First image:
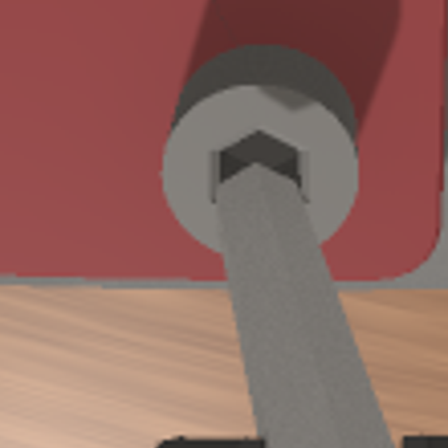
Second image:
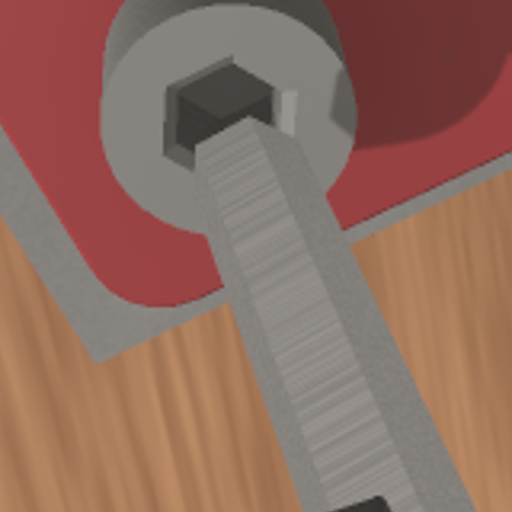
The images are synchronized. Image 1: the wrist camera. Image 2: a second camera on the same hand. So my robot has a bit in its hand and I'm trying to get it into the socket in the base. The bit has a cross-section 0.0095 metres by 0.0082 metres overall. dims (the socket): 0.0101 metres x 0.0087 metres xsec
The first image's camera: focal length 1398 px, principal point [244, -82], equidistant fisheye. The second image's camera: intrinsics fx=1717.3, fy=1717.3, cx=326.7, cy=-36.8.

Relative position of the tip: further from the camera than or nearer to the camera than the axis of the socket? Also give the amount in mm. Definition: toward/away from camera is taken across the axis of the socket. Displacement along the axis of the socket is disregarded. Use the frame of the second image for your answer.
0 mm
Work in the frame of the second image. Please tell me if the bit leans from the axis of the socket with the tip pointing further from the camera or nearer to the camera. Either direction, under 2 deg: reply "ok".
Nearer
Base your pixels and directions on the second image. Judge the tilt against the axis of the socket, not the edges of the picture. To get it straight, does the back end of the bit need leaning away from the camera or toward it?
Toward the camera
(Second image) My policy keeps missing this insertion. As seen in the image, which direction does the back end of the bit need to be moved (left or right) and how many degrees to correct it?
Left, 9 degrees
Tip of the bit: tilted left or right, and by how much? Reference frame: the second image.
Left by 9°
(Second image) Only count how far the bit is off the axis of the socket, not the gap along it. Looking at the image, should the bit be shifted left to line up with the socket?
Yes
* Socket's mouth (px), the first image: [260, 175]
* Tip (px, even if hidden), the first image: [256, 204]
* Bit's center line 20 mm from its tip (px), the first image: [277, 281]
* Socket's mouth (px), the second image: [229, 123]
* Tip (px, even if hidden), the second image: [244, 164]
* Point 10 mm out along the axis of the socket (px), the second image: [235, 178]
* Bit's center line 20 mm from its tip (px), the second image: [305, 313]
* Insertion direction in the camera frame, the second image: [-0.10, -0.35, 0.93]
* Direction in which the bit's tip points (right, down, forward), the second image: [-0.26, -0.41, 0.87]
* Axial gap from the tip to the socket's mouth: 9 mm
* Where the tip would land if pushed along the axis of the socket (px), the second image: [238, 118]
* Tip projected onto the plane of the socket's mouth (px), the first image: [259, 168]
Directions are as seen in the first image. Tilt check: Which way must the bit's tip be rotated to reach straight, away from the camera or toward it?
The tip must be rotated 7° toward the camera.
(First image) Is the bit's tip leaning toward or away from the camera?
It's leaning away from the camera.
